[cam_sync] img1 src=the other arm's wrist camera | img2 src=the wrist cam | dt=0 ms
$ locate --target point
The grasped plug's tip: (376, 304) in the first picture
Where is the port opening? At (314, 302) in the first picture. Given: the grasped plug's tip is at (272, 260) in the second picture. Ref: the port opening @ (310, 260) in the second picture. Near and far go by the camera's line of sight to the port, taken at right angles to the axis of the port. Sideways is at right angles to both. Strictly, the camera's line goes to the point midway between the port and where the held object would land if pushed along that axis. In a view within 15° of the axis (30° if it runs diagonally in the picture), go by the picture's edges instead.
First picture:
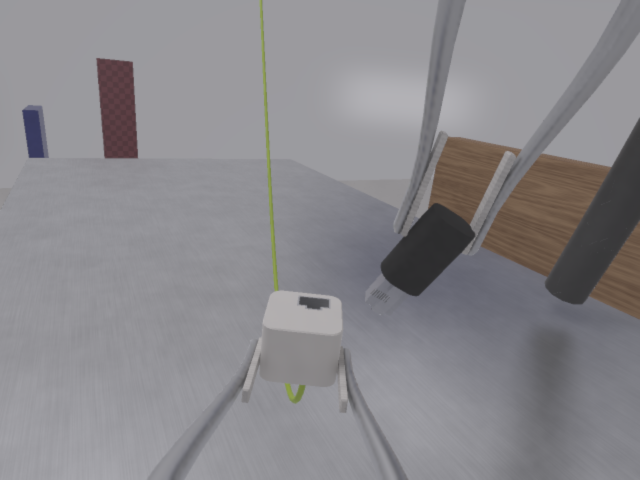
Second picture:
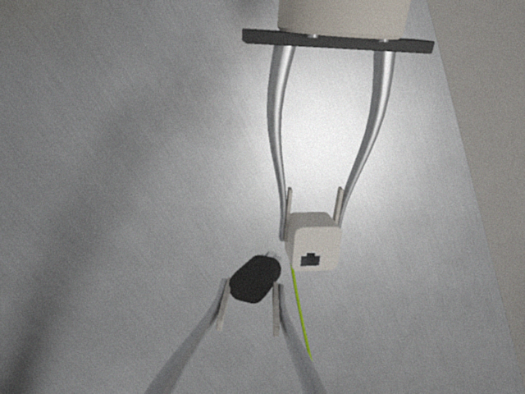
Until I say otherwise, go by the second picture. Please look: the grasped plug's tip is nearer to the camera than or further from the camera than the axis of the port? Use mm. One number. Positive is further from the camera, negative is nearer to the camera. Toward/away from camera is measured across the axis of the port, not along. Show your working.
The second picture: tip at (272, 260), port at (310, 260)
The first picture: tip at (376, 304), port at (314, 302)
Let g be the gap along the axis, d the offset away from the second picture's camera, and s the offset to the right in the second picture
s ≈ -21.0 mm
In the second picture it looks -10.1 mm out along the axis: 0.57 g + 0.82 d + 0.07 s = -10.1
In the first picture it looks 2.1 mm out along the axis: 0.88 g + 0.43 d - 0.2 s = 2.1
Solving: g = 4.2 mm, d = -13.4 mm
Final answer: -13.4
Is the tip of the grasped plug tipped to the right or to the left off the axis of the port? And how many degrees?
Right, 17°
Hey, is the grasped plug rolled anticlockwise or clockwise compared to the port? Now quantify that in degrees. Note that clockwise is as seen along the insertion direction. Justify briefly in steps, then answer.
Across its tip, its midline runs from (262, 258) to (281, 262)
Matched to the port, that would run from (262, 258) to (281, 261)
So it's rolled about 2° clockwise
Final answer: Clockwise, 2°
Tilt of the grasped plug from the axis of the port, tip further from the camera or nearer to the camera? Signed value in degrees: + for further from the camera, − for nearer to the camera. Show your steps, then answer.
Tip at (272, 260)
30 mm back along its center line: (256, 277)
If it were straight, that would be at (281, 290)
The difference has a component of 18.2 px nearer to the camera
At about 1.65 px/mm, that's 18.2 / 1.65 = 11.0 mm
Its tail end leans asin(11.0 / 30) = 22° that way, so its tip points further from the camera
Final answer: 22
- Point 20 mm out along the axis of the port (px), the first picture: (319, 256)
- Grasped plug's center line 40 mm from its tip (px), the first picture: (443, 232)
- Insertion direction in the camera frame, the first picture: [-0.11, 0.93, 0.34]
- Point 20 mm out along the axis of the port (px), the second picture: (319, 279)
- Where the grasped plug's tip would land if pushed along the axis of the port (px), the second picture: (271, 256)
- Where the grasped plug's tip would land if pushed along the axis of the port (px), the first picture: (375, 313)
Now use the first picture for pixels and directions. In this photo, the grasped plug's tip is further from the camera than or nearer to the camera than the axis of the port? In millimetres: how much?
Nearer, 1.3 mm
